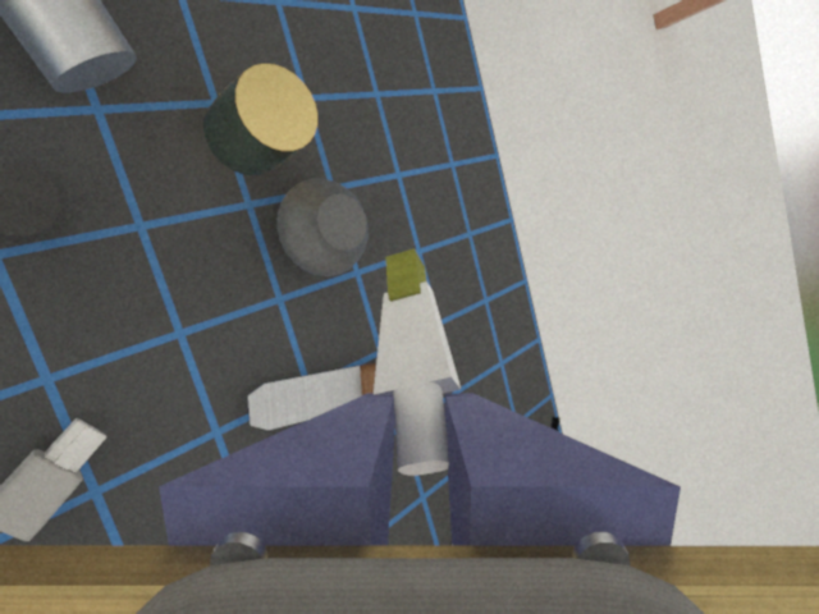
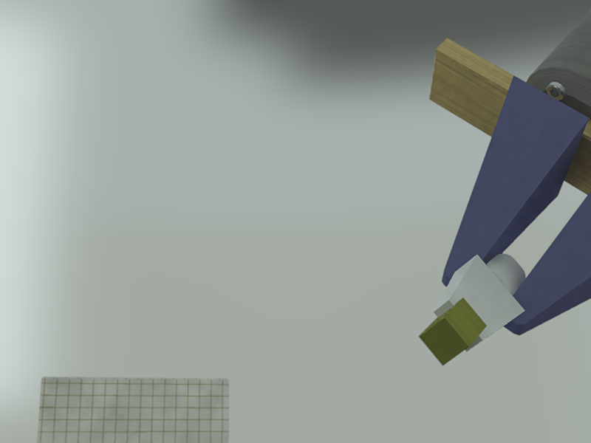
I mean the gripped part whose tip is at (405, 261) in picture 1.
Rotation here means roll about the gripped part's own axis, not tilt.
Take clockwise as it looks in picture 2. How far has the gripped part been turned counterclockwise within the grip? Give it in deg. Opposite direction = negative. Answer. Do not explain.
-19
